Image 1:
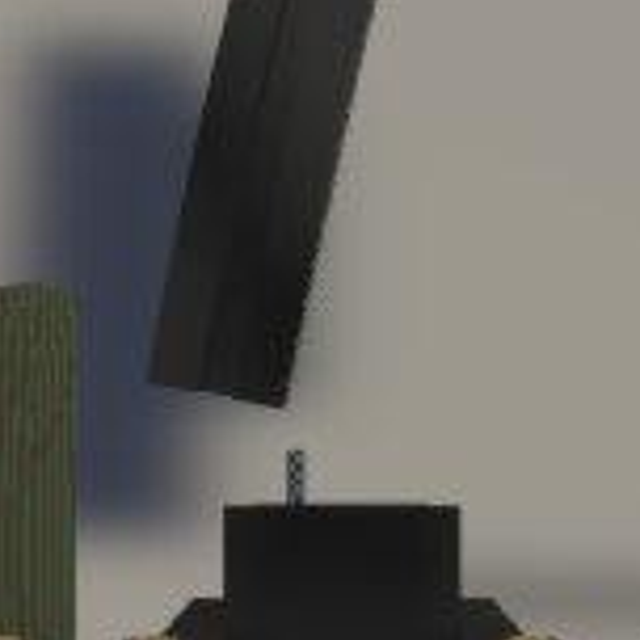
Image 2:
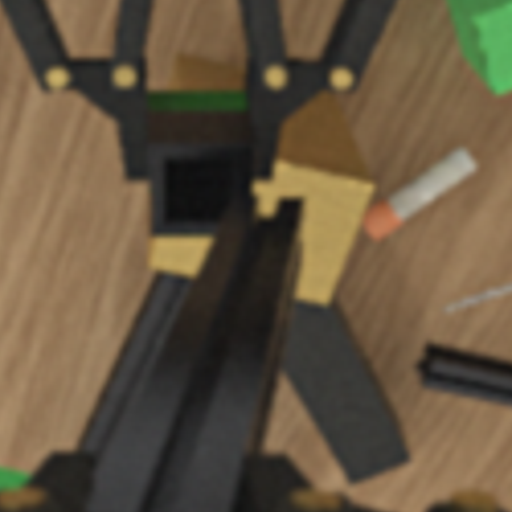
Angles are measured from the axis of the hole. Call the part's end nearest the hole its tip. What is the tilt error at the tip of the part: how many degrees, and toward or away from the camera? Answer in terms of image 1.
11° away from the camera

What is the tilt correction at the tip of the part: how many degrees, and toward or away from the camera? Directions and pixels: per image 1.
11° toward the camera

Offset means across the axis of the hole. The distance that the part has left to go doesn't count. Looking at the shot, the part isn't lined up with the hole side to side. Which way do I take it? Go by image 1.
Right

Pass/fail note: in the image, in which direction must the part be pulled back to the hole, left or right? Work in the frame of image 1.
Right

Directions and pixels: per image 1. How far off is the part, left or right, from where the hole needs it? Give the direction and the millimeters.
13.5 mm left

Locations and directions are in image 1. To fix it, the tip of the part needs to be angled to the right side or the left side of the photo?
It needs to be angled to the right side.

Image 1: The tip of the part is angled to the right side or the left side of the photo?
It is angled to the left side.

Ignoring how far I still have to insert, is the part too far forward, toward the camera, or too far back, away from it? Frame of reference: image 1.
It's too far back.

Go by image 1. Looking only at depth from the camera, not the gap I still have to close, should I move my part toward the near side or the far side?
Toward the near side.

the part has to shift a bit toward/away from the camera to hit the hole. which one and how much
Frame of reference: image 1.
toward, 3.3 mm
